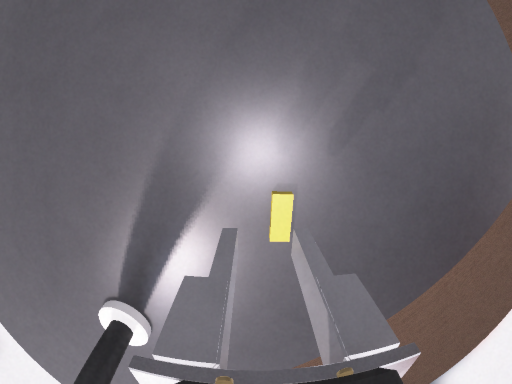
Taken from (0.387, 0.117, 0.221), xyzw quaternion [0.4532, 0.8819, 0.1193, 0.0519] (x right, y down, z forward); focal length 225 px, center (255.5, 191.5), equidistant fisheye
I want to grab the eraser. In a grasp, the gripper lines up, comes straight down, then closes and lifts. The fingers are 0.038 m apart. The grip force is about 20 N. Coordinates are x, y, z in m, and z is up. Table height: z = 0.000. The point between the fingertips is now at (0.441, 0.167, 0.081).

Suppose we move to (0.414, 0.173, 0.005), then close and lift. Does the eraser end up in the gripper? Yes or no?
Yes

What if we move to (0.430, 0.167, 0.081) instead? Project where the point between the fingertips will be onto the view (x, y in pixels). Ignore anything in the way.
(274, 230)

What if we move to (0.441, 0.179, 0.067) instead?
(277, 241)
